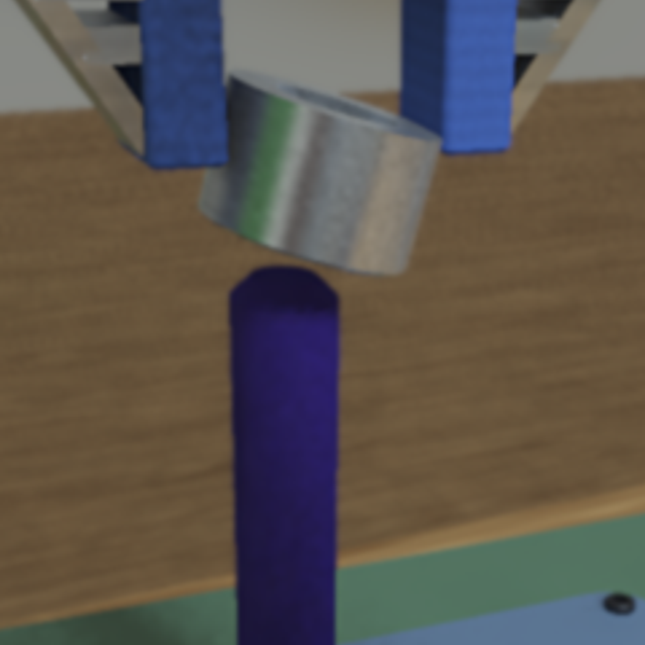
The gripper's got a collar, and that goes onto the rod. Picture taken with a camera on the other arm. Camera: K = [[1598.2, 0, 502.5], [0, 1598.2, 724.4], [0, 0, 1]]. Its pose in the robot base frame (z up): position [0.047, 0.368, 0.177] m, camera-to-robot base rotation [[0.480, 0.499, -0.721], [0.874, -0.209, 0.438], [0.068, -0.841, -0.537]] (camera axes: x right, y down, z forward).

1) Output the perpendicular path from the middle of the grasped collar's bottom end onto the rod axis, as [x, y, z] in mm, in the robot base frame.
[-2.9, -0.7, 0.0]

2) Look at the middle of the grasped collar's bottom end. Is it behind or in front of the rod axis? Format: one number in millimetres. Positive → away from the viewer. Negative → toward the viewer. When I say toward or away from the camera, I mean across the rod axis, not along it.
-2.4

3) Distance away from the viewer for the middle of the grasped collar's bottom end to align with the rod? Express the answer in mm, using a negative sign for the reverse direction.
2.4

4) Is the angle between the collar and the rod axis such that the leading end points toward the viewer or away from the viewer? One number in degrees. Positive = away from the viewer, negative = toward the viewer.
-6

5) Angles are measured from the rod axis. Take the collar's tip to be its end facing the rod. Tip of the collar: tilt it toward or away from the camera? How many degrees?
Away, 6°

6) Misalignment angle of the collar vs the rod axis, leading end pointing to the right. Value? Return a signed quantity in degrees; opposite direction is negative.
-14

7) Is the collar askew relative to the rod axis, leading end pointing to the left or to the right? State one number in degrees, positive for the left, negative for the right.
14

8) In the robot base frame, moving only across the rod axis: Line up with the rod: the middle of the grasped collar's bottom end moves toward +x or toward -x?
-x

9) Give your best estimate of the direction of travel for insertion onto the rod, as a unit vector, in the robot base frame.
[0.00, 0.00, -1.00]
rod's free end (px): (284, 274)
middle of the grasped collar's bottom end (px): (303, 239)
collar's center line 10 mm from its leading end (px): (331, 127)
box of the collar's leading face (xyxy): [197, 203, 405, 276]
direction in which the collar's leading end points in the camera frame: [-0.30, 0.86, 0.41]
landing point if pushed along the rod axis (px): (303, 283)
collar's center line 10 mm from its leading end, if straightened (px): (303, 124)
